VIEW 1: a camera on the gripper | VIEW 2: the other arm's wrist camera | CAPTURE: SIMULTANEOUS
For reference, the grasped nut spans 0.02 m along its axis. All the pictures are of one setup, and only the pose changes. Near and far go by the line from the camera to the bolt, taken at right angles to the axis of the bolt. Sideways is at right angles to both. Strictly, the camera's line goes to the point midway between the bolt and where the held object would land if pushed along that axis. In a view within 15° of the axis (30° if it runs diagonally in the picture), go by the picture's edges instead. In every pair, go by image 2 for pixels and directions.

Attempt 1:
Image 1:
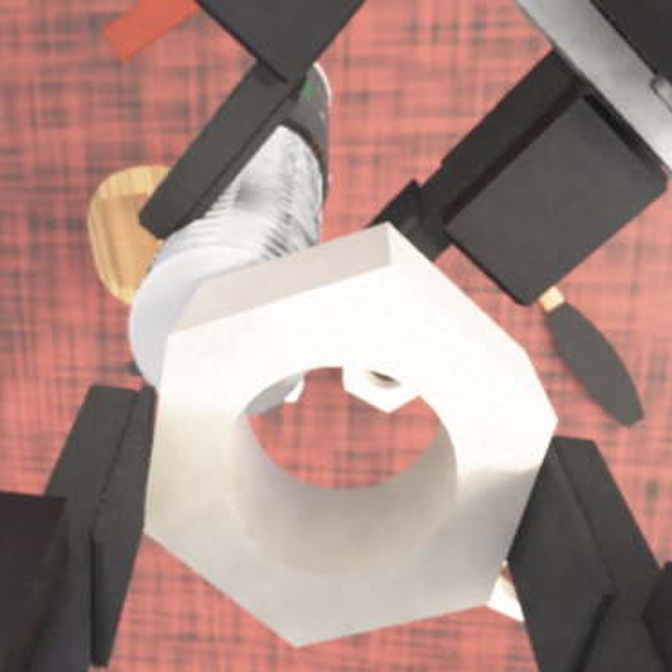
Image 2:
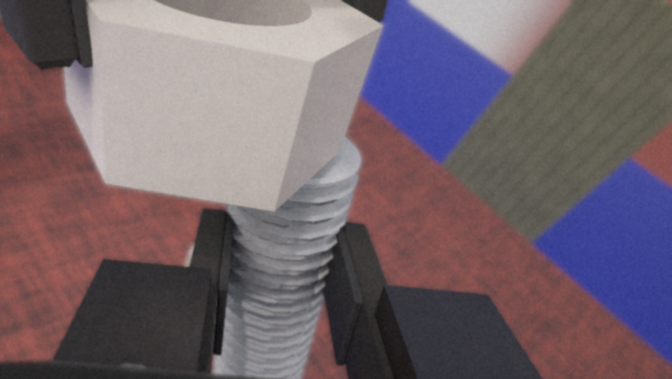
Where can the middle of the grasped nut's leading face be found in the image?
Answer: [206, 129]
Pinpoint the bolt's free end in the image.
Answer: [297, 145]

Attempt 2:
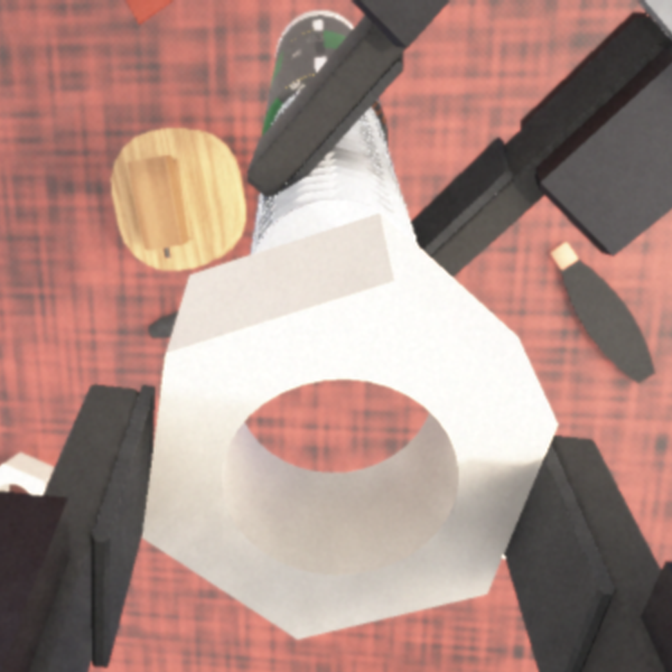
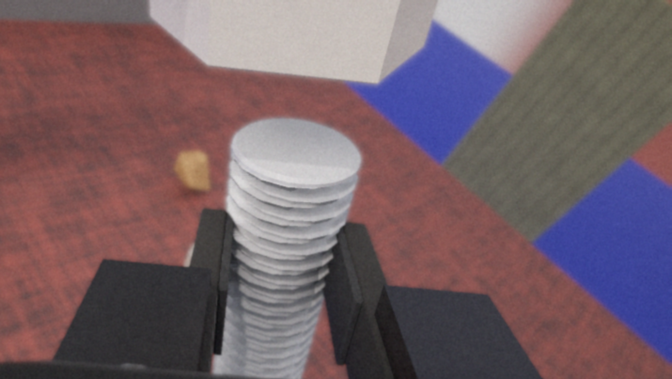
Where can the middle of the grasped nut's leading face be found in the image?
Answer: [288, 33]
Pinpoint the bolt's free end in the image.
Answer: [297, 145]

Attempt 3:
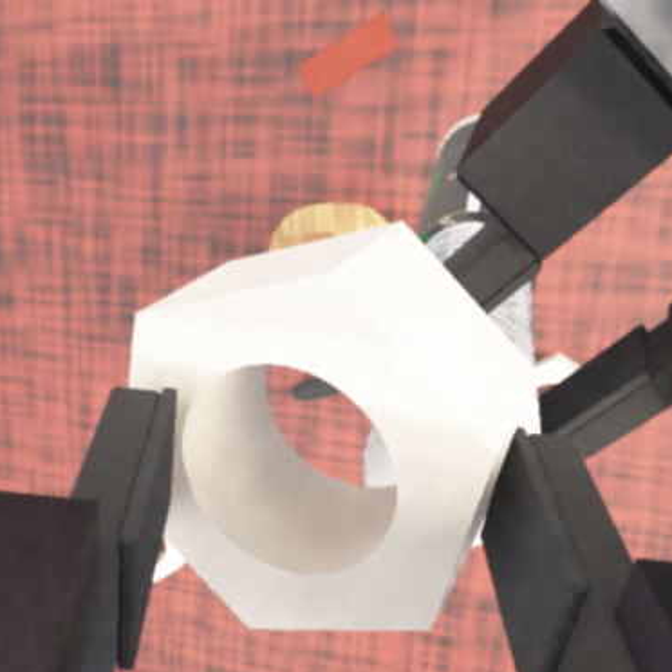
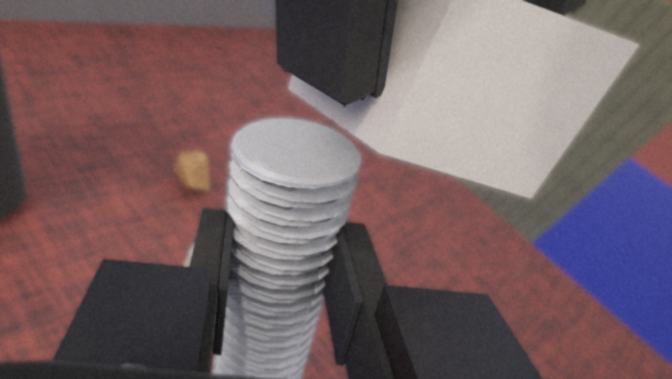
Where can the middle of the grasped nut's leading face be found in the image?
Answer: [414, 128]
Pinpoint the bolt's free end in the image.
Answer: [297, 145]

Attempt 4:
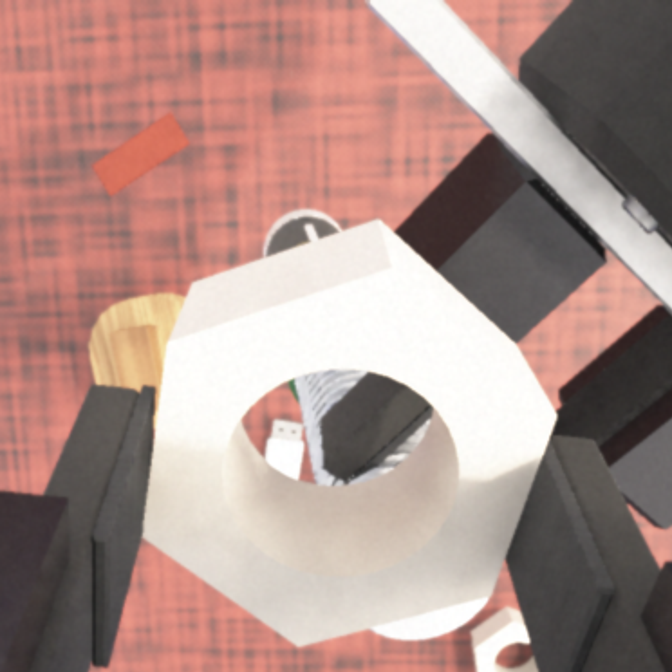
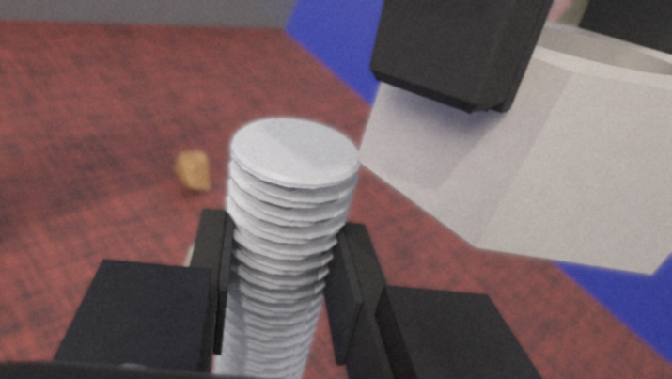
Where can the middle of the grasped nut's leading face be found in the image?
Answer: [497, 184]
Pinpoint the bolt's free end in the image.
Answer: [297, 145]

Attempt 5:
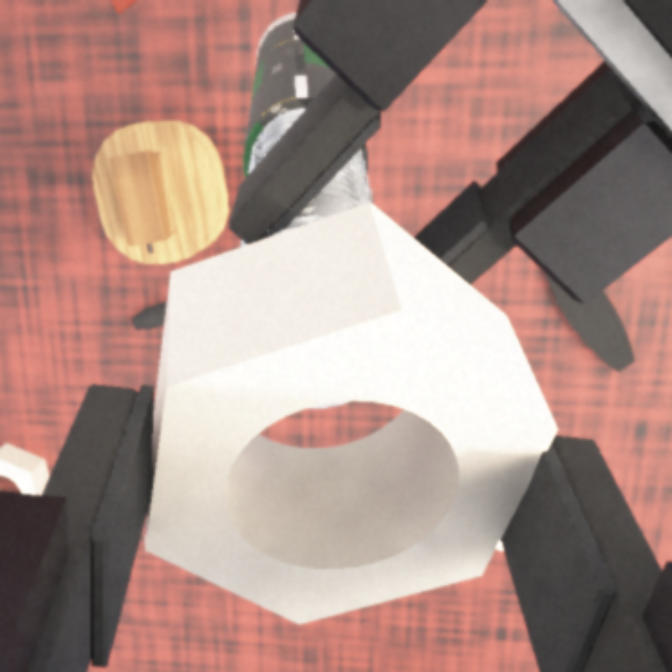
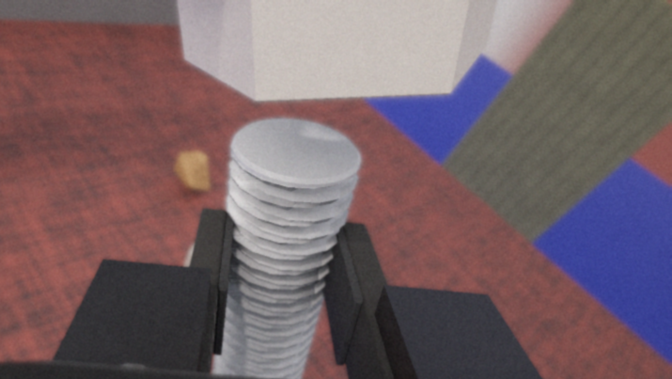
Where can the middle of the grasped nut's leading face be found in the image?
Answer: [333, 54]
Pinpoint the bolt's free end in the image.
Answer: [297, 145]
